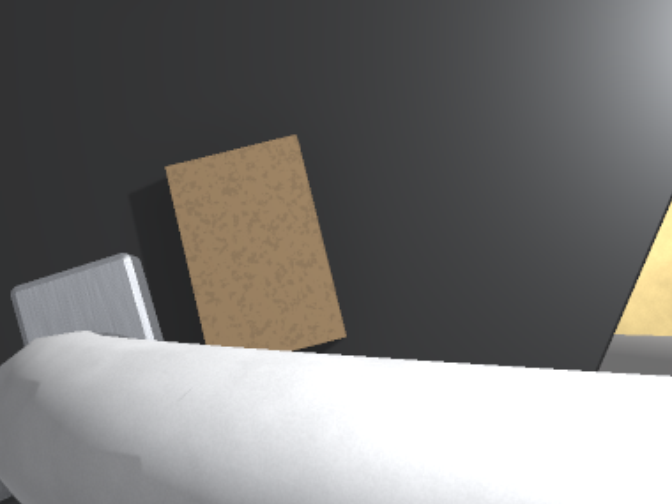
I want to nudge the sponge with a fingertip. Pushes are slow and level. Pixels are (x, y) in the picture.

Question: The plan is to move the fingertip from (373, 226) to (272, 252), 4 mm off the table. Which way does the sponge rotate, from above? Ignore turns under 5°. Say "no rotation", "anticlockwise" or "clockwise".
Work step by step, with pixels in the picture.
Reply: In the picture, it goes mostly left.
The center of mass is at (257, 252).
The push's line passes through the center of mass.
Pushing left, through the center of mass, slides it with almost no turn.
Answer: no rotation
